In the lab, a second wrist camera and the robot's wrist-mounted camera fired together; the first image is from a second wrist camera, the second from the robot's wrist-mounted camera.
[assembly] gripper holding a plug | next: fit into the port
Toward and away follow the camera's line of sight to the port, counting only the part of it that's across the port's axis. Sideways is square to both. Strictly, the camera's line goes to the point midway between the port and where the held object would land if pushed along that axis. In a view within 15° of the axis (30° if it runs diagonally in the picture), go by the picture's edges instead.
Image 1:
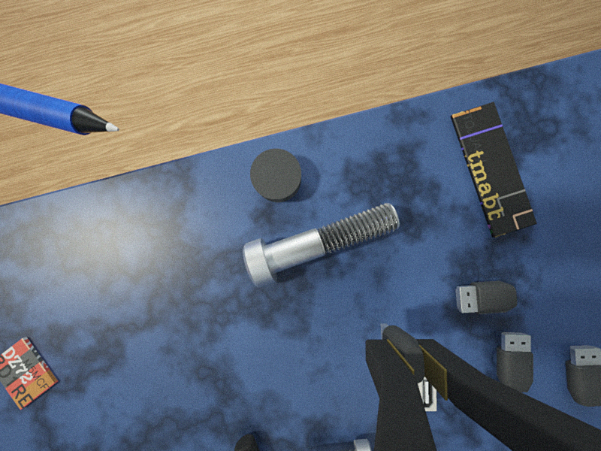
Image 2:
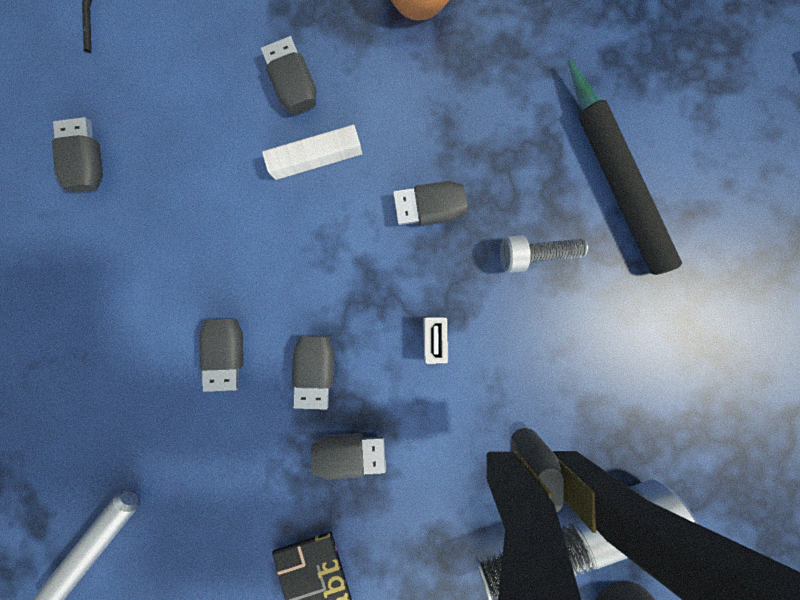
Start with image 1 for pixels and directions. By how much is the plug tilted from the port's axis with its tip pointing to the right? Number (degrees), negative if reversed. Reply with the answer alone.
-4
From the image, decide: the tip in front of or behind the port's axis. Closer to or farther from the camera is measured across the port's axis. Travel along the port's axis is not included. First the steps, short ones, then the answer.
Tip at (385, 338), port at (427, 393)
Gap along the axis ≈ 14.8 mm
Pushed straight in, it lands at (376, 327)
Its miss has a component of 83.5 px toward the viewer
Scale that way ≈ 1.91 px/mm
Offset = 83.5 / 1.91 = 43.7 mm
=> In front
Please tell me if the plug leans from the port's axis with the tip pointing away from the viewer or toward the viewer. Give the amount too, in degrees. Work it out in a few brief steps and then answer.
If it were straight, the plug would be seen about 27° from end-on
It's seen about 25° from end-on
Its tail end leans 27 - 25 = 2° toward the viewer, so its tip points away from the viewer
=> Away, 2°
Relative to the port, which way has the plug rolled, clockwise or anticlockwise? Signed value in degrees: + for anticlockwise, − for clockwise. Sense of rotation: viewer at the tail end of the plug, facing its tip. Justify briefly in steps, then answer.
Across its tip, its midline runs from (385, 323) to (386, 354)
Matched to the port, that would run from (385, 323) to (386, 354)
So it's rolled about 0°
=> 0
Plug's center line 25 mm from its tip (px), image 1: (408, 359)
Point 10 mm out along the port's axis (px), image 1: (437, 406)
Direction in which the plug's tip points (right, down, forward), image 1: [-0.02, 0.12, 0.99]
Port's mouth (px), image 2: (436, 340)
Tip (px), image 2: (515, 440)
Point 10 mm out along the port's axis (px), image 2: (439, 342)
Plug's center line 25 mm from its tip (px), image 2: (543, 480)
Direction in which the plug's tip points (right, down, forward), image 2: [0.02, -0.05, 1.00]
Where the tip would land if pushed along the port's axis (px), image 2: (503, 426)
